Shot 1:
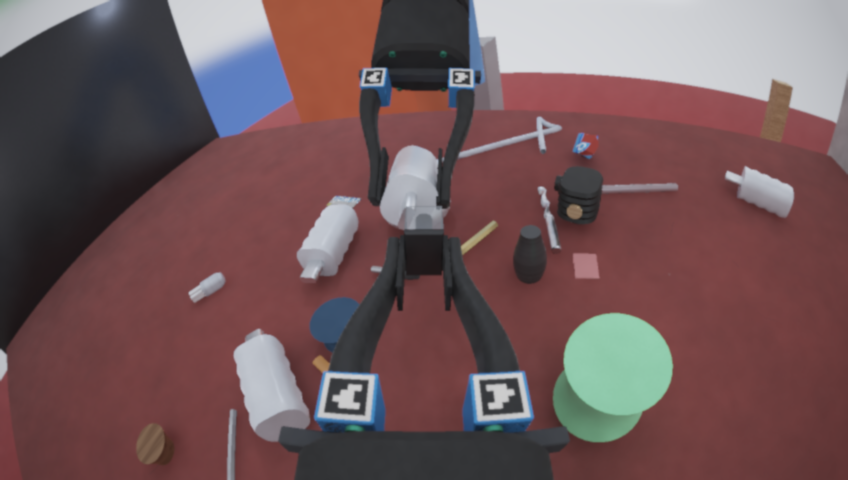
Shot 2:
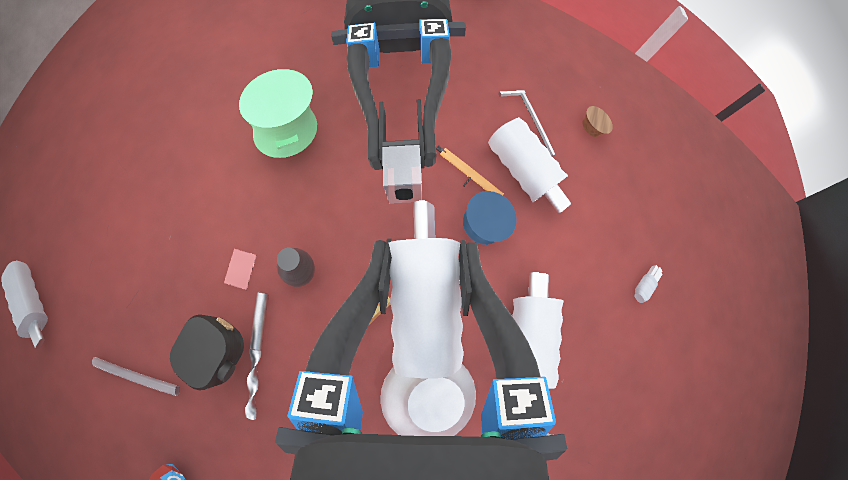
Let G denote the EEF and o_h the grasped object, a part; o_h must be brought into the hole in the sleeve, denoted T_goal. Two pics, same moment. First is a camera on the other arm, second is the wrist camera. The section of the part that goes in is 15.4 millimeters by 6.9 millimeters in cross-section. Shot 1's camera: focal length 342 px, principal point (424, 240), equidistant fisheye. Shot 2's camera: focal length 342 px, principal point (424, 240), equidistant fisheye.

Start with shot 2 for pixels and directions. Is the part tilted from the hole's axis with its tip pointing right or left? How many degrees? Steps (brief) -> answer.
Tip at (424, 204)
50 mm back along its center line: (427, 307)
If it were straight, that would be at (430, 307)
The difference has a component of 3.0 px left
At about 2.13 px/mm, that's 3.0 / 2.13 = 1.4 mm
Its rear end leans asin(1.4 / 50) = 2° that way, so its tip points right
=> right, 2 deg
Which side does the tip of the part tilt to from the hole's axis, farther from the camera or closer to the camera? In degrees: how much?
closer, 4 deg
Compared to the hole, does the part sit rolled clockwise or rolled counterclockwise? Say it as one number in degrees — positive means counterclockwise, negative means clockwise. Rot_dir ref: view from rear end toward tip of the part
22
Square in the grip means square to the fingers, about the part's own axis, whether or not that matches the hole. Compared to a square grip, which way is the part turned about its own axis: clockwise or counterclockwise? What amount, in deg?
counterclockwise, 21 deg
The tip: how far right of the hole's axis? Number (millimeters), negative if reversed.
9.6
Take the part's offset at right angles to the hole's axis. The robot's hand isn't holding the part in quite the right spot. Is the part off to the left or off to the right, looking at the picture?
It's off to the right.
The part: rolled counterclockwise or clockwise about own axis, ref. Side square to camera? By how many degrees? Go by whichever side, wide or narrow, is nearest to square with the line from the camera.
counterclockwise, 21 deg
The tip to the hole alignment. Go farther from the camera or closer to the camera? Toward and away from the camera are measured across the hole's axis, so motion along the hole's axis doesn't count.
farther
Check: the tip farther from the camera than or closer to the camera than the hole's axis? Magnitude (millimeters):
closer, 1.5 mm
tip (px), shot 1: (406, 218)
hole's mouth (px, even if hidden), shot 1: (424, 227)
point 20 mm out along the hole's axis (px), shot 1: (424, 207)
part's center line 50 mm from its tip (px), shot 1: (411, 182)
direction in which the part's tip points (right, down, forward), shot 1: [-0.03, 0.54, -0.84]
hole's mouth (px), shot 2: (404, 194)
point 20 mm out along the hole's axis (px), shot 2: (405, 233)
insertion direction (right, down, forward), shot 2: [-0.06, -0.98, 0.21]
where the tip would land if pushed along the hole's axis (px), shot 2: (423, 192)
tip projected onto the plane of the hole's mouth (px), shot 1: (405, 224)
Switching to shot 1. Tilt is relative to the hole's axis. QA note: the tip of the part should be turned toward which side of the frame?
Right
